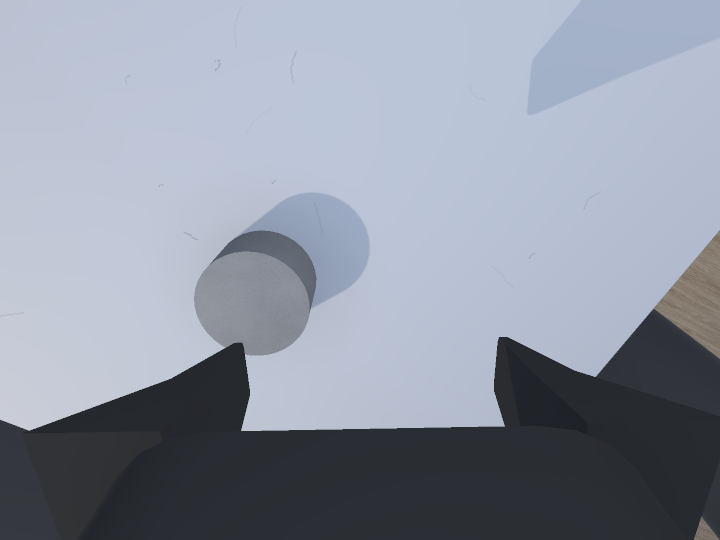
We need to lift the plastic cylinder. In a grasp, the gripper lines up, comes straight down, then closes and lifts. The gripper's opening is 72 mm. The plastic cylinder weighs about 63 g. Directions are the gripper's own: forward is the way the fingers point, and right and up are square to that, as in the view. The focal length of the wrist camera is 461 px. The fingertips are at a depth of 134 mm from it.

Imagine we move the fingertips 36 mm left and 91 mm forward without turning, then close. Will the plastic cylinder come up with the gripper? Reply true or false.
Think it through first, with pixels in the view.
Open fingertips: (216, 262) and (368, 258)
Their height above the table: 18 mm
Way in: a finger hits the plastic cylinder at (203, 271).
Answer: false

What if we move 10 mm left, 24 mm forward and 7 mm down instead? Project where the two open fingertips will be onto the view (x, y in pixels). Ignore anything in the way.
(235, 347) and (444, 342)

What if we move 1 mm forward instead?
(247, 366) and (494, 360)

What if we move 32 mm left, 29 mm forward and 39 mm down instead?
(194, 414) and (383, 410)

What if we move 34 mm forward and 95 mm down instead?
(291, 510) and (457, 507)

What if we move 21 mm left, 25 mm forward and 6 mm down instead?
(205, 344) and (413, 339)

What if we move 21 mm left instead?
(176, 369) and (424, 364)

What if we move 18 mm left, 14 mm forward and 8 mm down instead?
(204, 366) and (425, 361)
